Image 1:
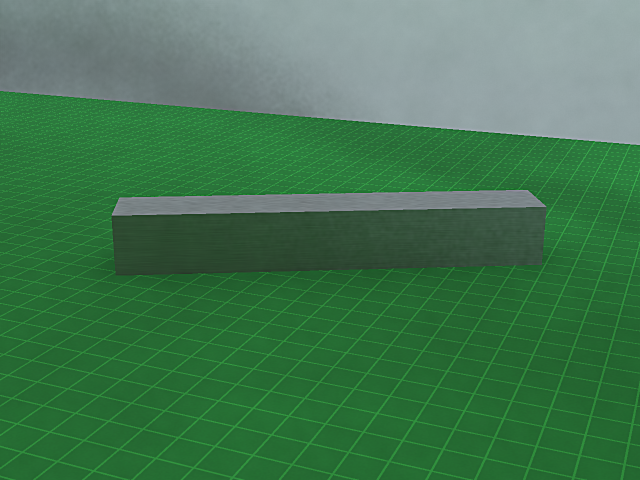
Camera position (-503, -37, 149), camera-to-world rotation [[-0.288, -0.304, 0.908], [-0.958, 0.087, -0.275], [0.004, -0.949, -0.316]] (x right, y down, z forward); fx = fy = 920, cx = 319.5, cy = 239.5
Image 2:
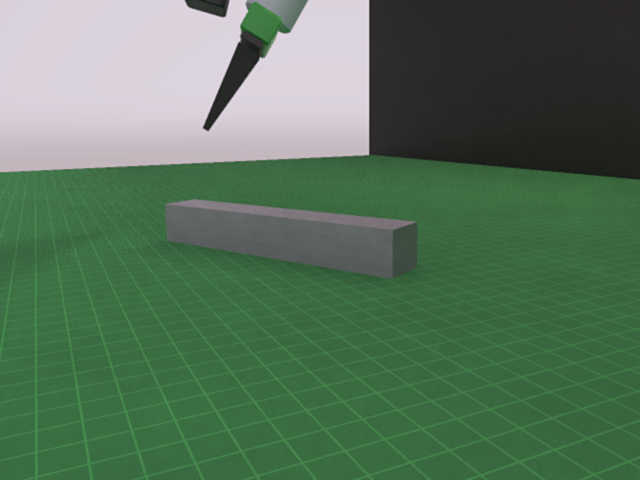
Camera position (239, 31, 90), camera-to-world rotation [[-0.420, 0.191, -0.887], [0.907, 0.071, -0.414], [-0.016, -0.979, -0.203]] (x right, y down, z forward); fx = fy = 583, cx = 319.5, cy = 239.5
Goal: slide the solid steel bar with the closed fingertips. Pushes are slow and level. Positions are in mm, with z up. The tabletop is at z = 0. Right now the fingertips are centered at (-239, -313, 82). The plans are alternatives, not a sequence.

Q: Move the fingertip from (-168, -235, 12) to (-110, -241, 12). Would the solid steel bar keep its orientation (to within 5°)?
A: No.

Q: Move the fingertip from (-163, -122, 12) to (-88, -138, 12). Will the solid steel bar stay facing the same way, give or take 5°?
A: No

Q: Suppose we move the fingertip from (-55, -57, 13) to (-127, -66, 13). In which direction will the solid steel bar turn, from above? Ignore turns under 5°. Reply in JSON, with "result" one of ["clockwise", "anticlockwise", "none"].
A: {"result": "anticlockwise"}

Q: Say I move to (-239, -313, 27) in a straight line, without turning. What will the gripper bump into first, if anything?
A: Nothing

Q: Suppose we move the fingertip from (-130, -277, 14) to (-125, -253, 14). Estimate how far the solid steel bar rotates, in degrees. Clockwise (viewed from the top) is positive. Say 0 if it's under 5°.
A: 0

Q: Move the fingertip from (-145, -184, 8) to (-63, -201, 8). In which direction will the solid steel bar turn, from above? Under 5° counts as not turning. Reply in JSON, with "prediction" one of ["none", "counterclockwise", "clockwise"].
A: {"prediction": "counterclockwise"}

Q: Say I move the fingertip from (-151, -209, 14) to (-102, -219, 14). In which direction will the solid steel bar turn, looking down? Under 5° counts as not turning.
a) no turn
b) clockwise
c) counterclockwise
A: c

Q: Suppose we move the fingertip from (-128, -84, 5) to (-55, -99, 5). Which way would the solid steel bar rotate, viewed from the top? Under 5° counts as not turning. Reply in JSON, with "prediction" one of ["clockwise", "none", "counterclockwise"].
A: {"prediction": "clockwise"}

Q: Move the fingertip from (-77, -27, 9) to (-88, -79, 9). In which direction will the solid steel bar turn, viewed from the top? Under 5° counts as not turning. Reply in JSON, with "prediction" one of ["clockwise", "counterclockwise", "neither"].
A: {"prediction": "neither"}

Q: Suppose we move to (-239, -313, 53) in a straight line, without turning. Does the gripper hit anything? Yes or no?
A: No

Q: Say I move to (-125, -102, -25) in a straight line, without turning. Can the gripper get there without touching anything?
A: No
